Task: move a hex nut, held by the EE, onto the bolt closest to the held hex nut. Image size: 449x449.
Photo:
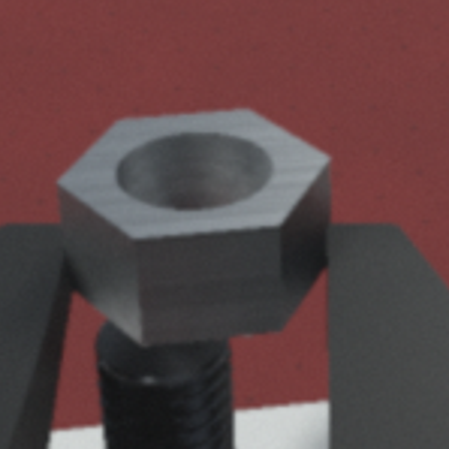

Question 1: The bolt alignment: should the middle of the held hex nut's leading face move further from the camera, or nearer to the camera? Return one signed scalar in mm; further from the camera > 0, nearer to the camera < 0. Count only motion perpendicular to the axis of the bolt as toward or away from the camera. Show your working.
Lower end at [200, 275], bolt at [162, 335]
Gap along the axis ≈ 6.1 mm
Pushed straight on, it lands at [203, 332]
Its miss has a component of 1.1 px further from the camera
Scale that way ≈ 7.49 px/mm
Offset = 1.1 / 7.49 = 0.1 mm
Answer: -0.1

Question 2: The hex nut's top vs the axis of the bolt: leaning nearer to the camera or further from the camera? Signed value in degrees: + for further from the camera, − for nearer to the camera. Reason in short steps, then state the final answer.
If it were straight, the hex nut would be seen about 52° from end-on
It's seen about 57° from end-on
Its top leans 57 - 52 = 5° further from the camera, so its lower end points nearer to the camera
Answer: +5
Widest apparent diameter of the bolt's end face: 135 px
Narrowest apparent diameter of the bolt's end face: 86 px
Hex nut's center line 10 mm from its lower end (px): [194, 171]
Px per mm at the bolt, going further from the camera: 7.5
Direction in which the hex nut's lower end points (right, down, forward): [0.01, 0.86, 0.51]
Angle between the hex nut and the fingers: 95°
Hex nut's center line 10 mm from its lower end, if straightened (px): [195, 177]
